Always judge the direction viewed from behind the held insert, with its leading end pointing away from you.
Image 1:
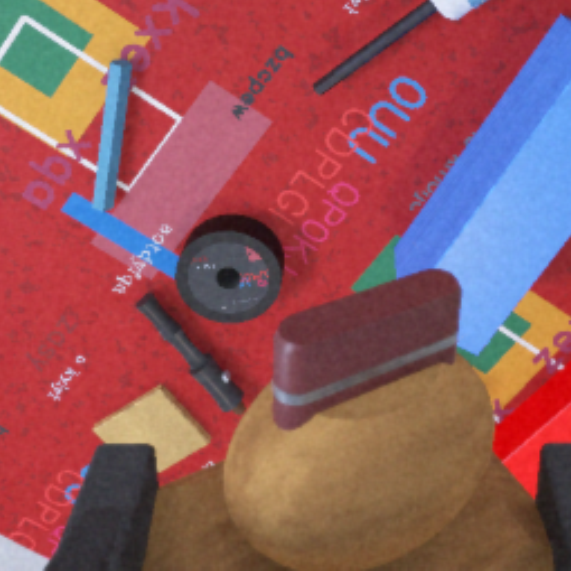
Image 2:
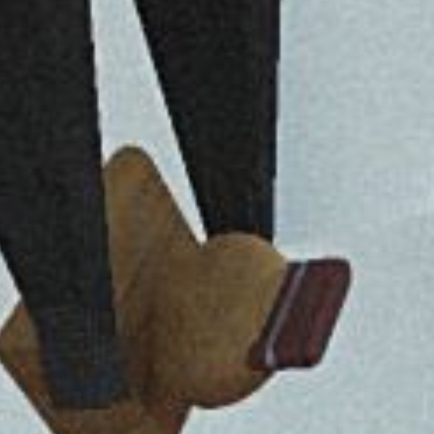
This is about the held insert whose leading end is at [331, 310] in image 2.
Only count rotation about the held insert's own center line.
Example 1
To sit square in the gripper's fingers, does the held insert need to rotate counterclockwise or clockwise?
counterclockwise
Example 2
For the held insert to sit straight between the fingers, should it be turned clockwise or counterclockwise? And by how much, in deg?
counterclockwise, 30°
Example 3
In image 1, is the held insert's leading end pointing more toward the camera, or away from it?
toward
